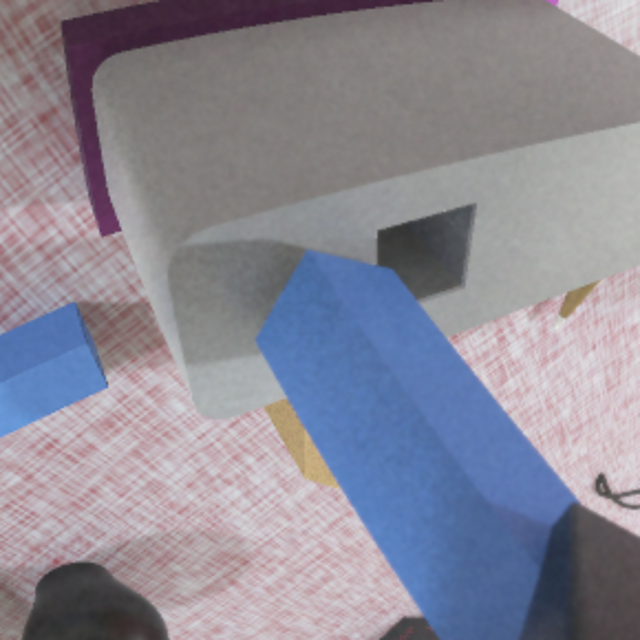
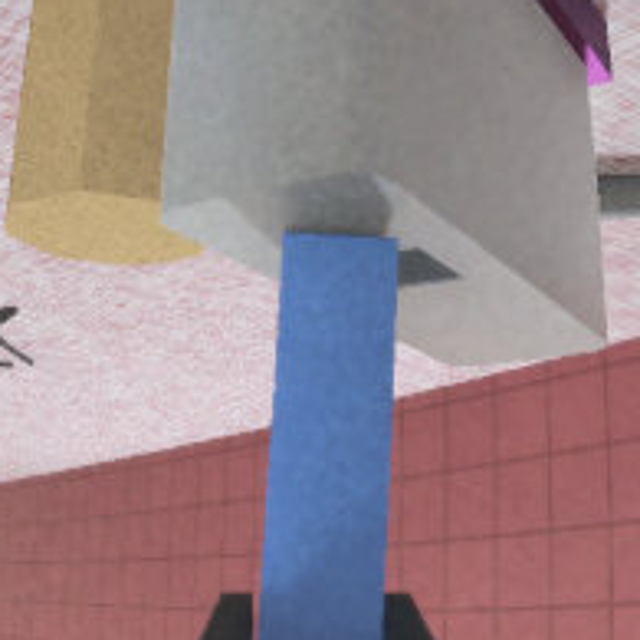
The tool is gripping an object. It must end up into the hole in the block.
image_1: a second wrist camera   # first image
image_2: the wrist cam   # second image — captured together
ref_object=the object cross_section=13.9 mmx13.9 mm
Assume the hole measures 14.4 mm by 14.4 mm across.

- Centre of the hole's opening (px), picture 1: (423, 261)
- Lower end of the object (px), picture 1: (323, 302)
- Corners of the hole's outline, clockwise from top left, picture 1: (378, 232), (474, 205), (463, 286), (375, 316)
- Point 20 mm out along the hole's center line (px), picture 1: (508, 356)
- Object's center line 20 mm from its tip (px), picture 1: (401, 417)
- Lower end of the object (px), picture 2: (338, 251)
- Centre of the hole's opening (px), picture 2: (392, 271)
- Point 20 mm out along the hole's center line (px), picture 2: (392, 416)
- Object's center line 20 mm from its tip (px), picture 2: (330, 409)
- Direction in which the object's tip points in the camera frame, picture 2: [0.07, -0.95, 0.32]
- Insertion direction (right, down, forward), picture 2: [0.04, -0.94, 0.34]
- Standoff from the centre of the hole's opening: 2 mm
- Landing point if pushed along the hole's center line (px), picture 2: (338, 237)
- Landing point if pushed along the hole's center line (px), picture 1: (317, 293)

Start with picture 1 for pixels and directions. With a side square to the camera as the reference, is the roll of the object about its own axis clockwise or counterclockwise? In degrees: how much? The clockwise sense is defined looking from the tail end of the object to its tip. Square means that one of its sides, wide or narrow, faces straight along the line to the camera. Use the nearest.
34 degrees counterclockwise

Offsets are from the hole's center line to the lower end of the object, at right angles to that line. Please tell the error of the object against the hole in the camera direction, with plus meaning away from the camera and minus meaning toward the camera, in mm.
-8 mm

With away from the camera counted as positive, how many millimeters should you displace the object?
8 mm

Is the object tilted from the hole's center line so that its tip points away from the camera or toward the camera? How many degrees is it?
2 degrees toward

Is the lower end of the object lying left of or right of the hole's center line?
Left

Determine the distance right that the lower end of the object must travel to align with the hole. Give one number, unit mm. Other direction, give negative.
14

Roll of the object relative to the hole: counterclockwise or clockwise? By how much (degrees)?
32 degrees clockwise
